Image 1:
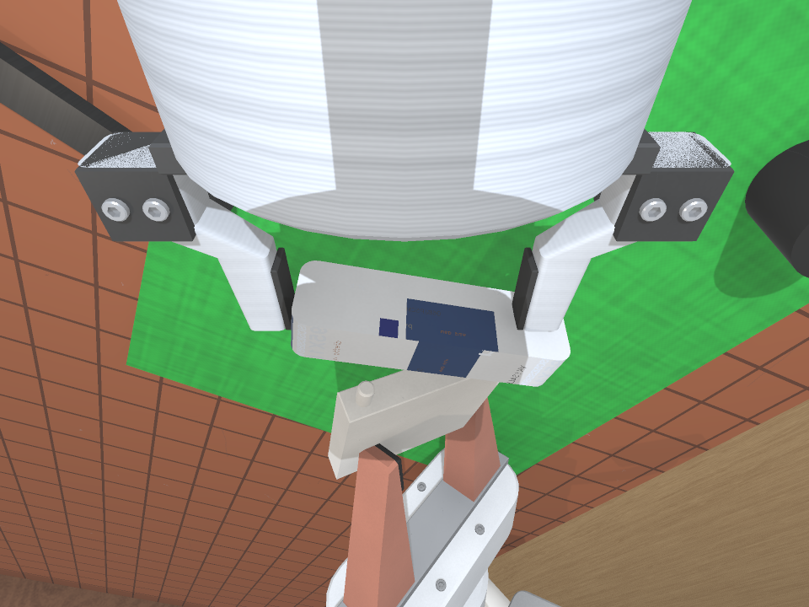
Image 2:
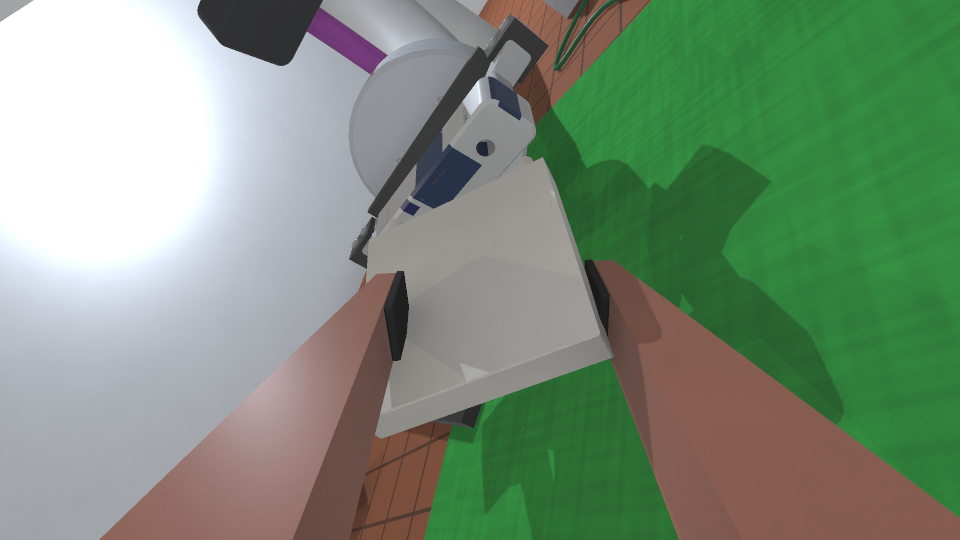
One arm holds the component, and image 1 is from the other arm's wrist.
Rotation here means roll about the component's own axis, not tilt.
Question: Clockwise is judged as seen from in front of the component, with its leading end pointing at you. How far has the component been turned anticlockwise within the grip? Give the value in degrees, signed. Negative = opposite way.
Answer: -23.3
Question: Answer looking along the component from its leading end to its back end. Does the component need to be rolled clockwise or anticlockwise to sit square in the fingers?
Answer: Anticlockwise
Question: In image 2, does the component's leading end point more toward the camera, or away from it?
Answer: Away
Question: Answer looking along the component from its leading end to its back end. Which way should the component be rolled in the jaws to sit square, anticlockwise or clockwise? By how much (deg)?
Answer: 23.3 degrees anticlockwise
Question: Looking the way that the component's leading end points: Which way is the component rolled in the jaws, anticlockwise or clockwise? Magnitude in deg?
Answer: 23.3 degrees anticlockwise
